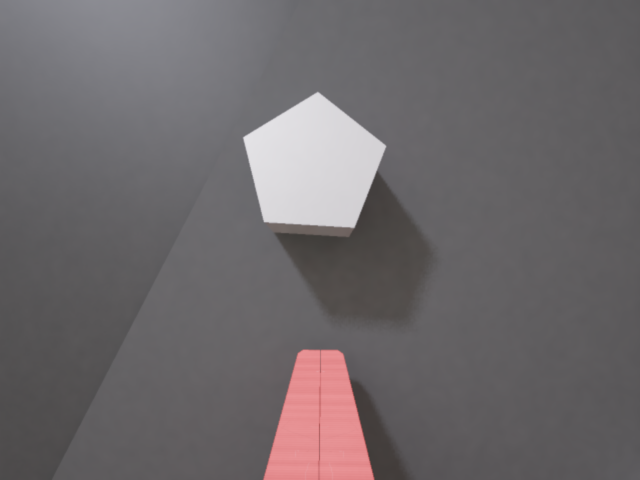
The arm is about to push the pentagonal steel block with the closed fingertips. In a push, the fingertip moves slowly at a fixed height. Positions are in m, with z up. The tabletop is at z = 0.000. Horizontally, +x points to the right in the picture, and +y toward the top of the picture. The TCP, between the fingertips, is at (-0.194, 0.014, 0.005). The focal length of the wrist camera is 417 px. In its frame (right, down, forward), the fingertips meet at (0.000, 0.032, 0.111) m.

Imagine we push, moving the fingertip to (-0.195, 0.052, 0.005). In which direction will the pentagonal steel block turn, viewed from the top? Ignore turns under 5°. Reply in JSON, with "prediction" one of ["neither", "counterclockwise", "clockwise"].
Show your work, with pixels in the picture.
The push goes from (320, 359) to (316, 219).
In the picture, it goes mostly up.
The center of mass is at (313, 174). Projected to the push's height, it's at (314, 179).
The push's line passes through the center of mass.
Pushing up, through the center of mass, slides it with almost no turn.
Answer: {"prediction": "neither"}

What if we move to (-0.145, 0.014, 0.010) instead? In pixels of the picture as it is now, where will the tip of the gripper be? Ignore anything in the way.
(513, 363)

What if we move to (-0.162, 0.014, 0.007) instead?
(441, 361)
